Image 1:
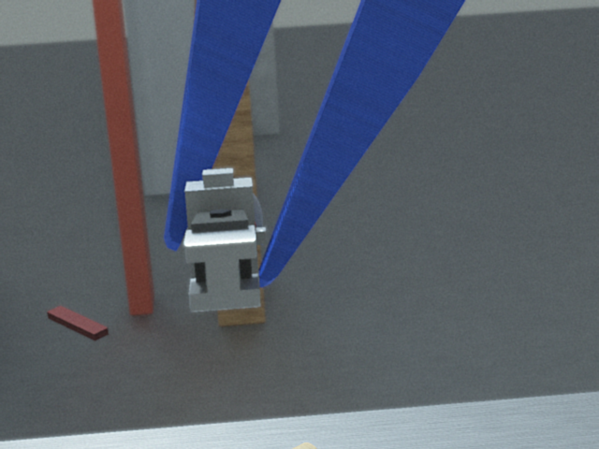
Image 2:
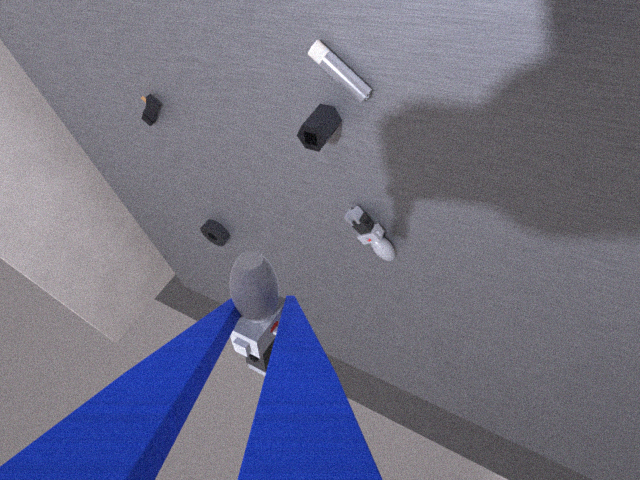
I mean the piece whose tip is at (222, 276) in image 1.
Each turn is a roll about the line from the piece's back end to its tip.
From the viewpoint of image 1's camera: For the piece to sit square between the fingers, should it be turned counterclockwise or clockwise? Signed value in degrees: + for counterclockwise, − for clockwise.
-28

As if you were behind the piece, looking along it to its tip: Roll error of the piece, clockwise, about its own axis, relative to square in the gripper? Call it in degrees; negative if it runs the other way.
28
